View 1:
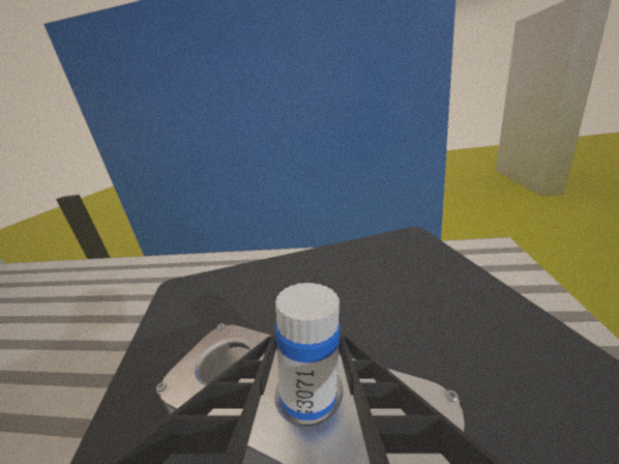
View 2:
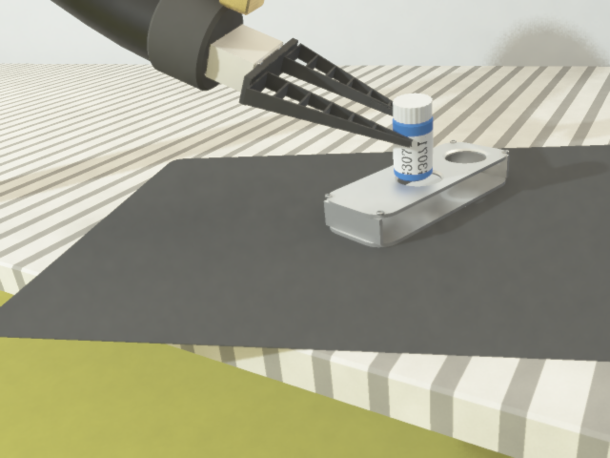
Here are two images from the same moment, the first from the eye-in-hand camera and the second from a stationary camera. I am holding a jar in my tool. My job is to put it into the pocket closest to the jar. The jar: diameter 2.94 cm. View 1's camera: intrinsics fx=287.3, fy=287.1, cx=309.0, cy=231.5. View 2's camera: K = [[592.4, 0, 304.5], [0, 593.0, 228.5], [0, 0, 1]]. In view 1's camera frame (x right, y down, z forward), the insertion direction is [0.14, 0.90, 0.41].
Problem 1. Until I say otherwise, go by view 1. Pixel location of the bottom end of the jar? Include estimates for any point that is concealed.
[307, 395]
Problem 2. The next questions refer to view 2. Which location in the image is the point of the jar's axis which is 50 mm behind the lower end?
[412, 112]
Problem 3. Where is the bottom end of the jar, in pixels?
[413, 173]
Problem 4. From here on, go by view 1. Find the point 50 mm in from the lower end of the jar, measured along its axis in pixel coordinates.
[307, 317]
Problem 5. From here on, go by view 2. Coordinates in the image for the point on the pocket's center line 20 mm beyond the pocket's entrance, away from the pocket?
[418, 152]
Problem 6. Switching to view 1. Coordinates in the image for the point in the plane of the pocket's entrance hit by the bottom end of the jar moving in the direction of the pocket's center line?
[308, 398]
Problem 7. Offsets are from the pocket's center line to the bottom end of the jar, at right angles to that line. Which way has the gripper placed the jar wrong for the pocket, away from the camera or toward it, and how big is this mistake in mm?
Toward the camera, 4.7 mm.
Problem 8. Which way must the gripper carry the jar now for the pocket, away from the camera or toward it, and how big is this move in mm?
Away from the camera, 4.7 mm.
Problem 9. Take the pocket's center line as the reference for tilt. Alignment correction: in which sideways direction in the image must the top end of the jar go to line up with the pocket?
Left
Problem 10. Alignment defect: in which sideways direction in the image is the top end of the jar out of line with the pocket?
Right
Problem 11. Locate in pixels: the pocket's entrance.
[308, 390]
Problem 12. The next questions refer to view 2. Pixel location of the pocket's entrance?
[419, 177]
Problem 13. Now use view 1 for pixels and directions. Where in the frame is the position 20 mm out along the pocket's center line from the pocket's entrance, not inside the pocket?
[303, 364]
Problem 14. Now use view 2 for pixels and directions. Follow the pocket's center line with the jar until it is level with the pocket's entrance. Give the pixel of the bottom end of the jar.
[413, 176]
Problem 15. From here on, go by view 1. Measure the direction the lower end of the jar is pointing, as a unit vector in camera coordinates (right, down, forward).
[0.00, 0.93, 0.38]
